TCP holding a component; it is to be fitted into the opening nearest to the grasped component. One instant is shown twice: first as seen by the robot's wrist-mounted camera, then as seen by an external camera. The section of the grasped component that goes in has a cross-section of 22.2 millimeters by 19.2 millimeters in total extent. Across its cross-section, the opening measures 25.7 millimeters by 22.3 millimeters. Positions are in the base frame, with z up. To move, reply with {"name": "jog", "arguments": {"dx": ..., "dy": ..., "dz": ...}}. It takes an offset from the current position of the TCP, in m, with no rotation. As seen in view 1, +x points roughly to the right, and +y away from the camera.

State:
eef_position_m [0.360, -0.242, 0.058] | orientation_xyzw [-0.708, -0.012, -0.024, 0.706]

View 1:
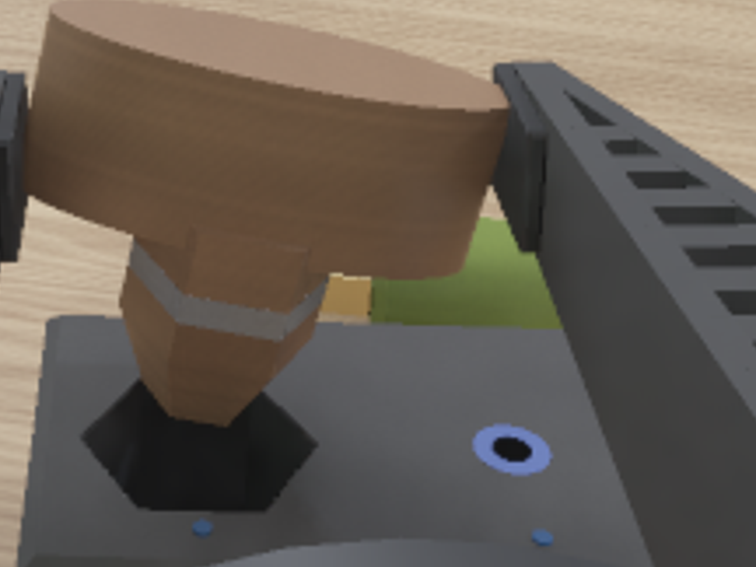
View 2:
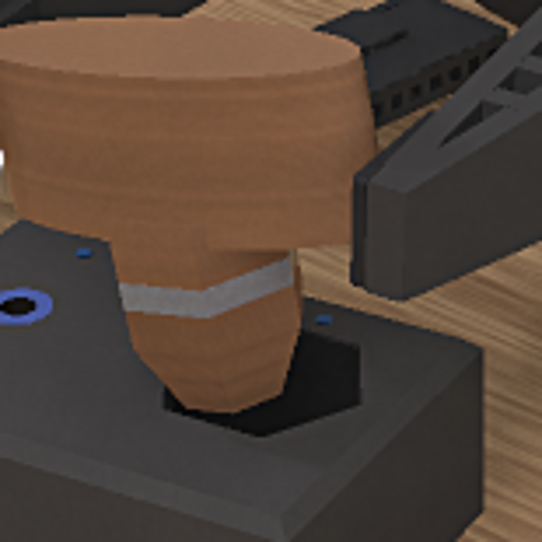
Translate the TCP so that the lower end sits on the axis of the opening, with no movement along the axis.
{"name": "jog", "arguments": {"dx": 0.000, "dy": -0.006, "dz": 0.000}}
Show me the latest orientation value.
[-0.708, -0.012, -0.024, 0.706]
